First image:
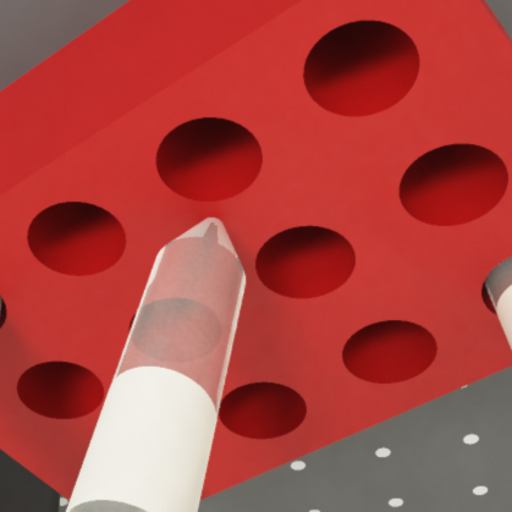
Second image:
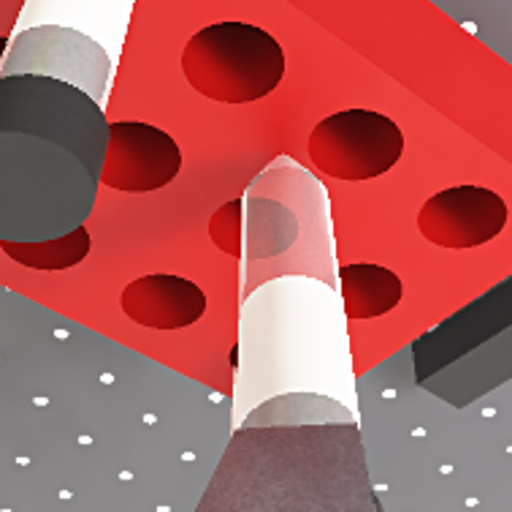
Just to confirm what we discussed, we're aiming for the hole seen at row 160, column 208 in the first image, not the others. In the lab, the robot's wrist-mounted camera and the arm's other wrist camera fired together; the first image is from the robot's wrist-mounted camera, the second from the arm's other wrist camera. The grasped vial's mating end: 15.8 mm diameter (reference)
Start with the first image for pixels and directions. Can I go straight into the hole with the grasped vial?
Not yet. Swing the grasped vial's rear end 12 deg right and 6 deg farther from the camera, pivoting on its tip. Shift the grasped vial 15 mm closer to the camera. Then guide it straight in.
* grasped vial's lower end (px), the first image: [213, 226]
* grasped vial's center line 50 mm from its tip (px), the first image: [153, 438]
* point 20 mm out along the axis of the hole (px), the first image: [215, 238]
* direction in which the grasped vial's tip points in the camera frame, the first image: [0.27, -0.45, 0.85]
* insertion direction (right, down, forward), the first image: [0.05, -0.53, 0.84]
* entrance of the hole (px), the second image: [355, 145]
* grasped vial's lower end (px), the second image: [282, 163]
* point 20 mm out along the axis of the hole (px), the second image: [362, 225]
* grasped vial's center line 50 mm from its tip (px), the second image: [293, 346]
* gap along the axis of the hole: 1 mm
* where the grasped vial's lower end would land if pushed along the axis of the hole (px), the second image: [282, 161]
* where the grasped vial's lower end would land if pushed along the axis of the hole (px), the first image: [213, 223]

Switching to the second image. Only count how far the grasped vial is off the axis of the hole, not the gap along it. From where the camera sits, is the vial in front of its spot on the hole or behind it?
behind

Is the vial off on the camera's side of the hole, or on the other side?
the other side
